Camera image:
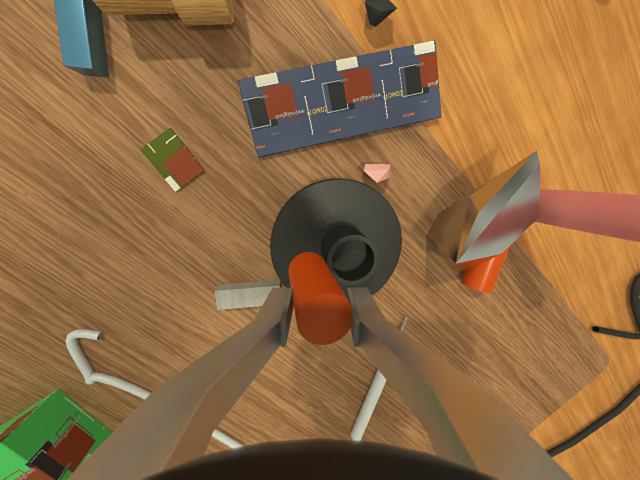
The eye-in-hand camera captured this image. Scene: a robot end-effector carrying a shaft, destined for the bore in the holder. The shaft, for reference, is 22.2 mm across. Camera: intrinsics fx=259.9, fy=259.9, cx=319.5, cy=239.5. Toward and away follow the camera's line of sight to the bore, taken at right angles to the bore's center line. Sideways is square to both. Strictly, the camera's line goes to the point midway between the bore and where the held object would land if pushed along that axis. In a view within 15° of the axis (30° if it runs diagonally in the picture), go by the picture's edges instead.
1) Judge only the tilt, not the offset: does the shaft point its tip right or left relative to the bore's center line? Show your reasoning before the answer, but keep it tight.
Tip at [307, 270]
50 mm back along its center line: [324, 315]
If it were straight, that would be at [317, 316]
The difference has a component of 6.7 px right
At about 2.54 px/mm, that's 6.7 / 2.54 = 2.6 mm
Its back end leans asin(2.6 / 50) = 3° that way, so its tip points left
Final answer: Left

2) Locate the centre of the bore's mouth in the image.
[353, 260]

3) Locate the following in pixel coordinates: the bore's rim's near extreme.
[345, 241]

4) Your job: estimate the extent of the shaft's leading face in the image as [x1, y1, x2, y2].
[288, 252, 326, 288]

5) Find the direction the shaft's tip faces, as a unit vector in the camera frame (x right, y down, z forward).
[-0.17, -0.24, 0.96]

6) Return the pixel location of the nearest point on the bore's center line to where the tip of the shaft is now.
[354, 262]

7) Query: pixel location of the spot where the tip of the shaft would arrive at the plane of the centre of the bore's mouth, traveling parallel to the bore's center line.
[307, 268]

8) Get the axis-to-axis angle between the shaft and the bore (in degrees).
3°
